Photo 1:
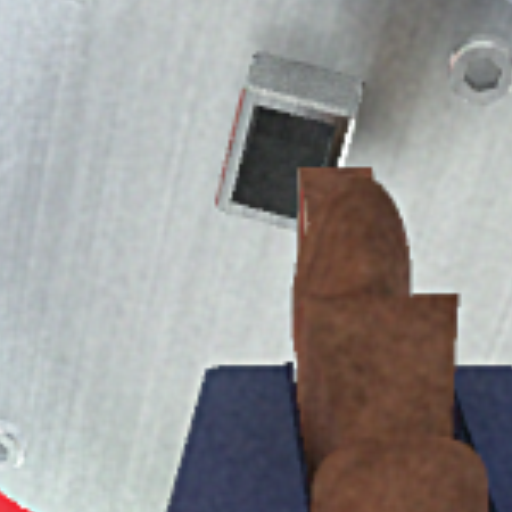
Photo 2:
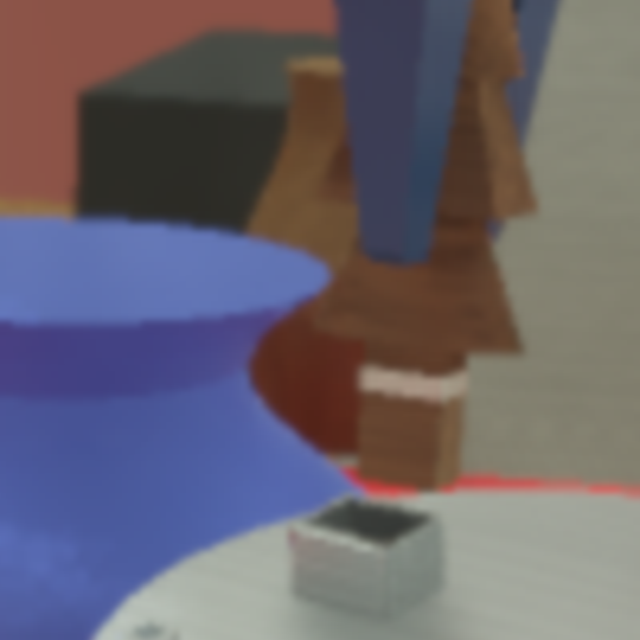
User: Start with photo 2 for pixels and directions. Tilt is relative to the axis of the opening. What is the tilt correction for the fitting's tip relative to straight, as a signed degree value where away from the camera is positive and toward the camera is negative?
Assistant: +9°
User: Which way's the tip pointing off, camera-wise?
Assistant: Toward the camera.
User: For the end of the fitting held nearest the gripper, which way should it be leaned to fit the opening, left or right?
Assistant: left
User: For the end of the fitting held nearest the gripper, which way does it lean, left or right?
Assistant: right
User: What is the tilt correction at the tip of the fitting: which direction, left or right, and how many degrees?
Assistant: Right, 7°
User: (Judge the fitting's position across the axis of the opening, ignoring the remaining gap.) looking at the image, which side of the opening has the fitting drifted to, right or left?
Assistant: right
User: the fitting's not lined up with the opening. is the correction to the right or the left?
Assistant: to the left
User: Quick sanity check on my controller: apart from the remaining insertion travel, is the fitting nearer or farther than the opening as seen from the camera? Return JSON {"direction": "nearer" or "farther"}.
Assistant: {"direction": "farther"}
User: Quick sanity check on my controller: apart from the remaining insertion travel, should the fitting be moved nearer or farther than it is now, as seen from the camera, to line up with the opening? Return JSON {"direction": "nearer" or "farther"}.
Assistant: {"direction": "nearer"}
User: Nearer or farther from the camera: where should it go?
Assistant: nearer
